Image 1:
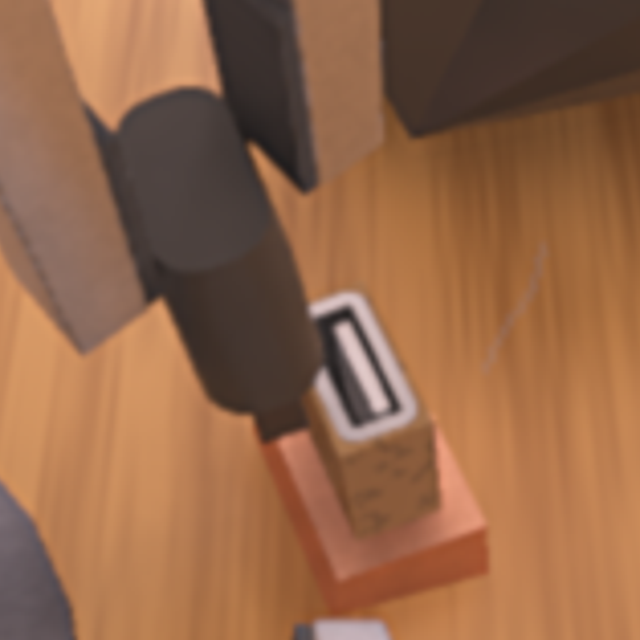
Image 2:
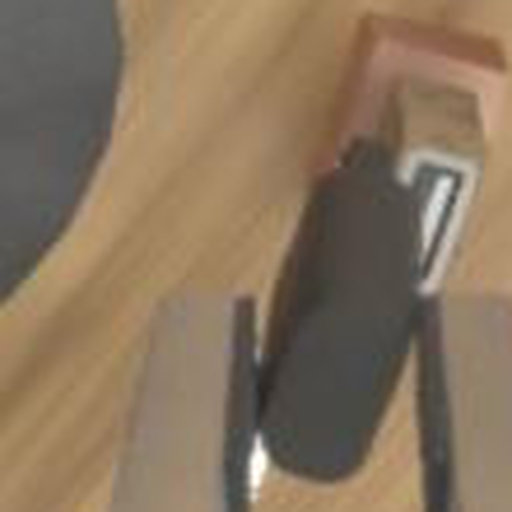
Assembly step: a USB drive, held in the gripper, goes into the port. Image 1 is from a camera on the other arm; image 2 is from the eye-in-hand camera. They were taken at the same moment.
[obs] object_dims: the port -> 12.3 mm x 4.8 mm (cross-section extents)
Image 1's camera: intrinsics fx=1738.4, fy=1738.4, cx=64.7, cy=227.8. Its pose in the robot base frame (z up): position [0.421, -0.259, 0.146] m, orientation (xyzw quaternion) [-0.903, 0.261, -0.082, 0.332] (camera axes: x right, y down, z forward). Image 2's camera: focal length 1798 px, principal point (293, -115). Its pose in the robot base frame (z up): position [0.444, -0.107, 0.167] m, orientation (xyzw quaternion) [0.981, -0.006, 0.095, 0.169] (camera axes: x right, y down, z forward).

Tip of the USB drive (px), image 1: (265, 380)
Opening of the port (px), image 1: (351, 365)
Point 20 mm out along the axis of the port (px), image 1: (329, 233)
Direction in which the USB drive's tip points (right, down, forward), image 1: [0.26, 0.52, 0.82]
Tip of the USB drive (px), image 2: (352, 192)
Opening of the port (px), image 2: (422, 221)
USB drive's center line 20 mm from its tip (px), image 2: (340, 304)
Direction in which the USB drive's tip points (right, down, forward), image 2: [0.08, -0.32, 0.95]
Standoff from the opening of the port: 0.6 mm
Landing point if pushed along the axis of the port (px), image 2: (351, 189)
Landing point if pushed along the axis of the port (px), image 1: (266, 384)
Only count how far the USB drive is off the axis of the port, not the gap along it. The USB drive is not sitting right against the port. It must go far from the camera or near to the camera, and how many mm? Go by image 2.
Far from the camera, by 4.1 mm.
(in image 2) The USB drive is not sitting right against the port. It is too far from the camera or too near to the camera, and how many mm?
Too near to the camera, by 4.1 mm.
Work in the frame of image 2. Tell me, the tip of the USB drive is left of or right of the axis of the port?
Left
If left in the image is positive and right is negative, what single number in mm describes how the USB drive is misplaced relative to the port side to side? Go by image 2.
+6.5 mm
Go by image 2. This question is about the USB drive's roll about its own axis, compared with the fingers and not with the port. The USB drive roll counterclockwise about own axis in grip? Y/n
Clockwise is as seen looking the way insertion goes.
No
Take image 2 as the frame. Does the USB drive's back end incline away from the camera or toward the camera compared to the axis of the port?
Away
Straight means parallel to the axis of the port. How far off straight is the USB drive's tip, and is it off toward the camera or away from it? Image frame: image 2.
2°, toward the camera
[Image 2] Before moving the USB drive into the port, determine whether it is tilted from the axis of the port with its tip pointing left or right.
Right
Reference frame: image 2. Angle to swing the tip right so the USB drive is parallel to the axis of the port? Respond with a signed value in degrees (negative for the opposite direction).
-5
